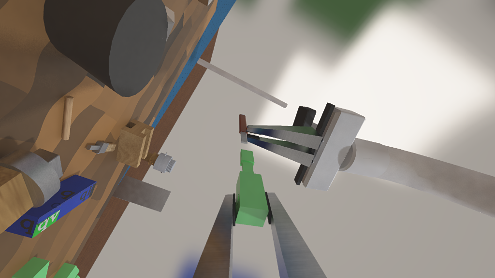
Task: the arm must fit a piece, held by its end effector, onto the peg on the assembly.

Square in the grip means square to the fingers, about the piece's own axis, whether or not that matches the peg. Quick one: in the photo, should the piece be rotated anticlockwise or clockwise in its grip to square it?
It should be rotated anticlockwise in its grip.
